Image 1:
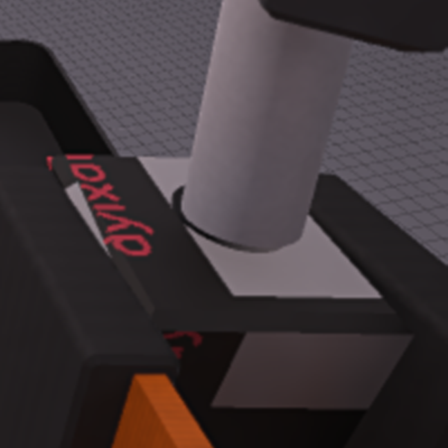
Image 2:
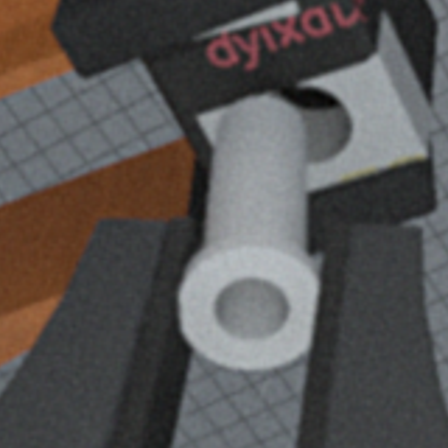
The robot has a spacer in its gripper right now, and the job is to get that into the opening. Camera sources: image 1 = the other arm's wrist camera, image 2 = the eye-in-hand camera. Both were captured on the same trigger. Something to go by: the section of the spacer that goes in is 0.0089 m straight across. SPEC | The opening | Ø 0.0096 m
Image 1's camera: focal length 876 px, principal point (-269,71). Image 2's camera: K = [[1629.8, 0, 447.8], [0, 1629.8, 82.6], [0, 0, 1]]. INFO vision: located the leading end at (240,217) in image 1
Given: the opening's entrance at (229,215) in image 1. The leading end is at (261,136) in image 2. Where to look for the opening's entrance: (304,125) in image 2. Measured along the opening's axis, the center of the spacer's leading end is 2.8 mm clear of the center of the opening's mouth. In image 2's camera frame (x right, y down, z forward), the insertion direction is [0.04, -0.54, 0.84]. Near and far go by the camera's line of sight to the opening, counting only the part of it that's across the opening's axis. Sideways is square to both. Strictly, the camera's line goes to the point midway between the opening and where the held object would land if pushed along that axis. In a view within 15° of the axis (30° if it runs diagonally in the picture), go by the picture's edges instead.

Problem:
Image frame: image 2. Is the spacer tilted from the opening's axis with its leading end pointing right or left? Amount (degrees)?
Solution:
Left, 5 degrees
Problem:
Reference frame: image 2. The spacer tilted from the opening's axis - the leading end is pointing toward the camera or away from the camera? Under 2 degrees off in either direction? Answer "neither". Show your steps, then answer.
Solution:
Leading end at (261,136)
20 mm back along its center line: (255,244)
If it were straight, that would be at (231,265)
The difference has a component of 23.5 px toward the camera
At about 8.89 px/mm, that's 23.5 / 8.89 = 2.6 mm
Its rear end leans asin(2.6 / 20) = 7° that way, so its leading end points away from the camera
Answer: Away
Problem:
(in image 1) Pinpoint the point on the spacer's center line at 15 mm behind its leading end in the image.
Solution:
(279,49)
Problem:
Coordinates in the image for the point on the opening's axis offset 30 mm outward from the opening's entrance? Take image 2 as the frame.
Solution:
(265,324)
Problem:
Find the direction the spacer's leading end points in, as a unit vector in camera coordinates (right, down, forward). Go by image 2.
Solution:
[-0.08, -0.44, 0.89]
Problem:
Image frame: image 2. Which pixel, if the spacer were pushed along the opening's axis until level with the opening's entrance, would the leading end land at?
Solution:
(265,121)
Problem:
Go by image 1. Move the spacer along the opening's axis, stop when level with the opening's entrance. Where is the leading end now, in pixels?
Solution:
(229,242)
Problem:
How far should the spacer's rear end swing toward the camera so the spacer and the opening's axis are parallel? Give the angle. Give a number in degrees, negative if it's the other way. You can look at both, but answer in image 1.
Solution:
4
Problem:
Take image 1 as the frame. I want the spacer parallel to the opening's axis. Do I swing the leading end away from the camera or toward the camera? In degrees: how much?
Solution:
Away, 4 degrees
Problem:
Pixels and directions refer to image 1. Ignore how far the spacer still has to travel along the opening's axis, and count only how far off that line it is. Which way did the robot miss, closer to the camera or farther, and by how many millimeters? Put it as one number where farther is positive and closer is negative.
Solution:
-3.9 mm
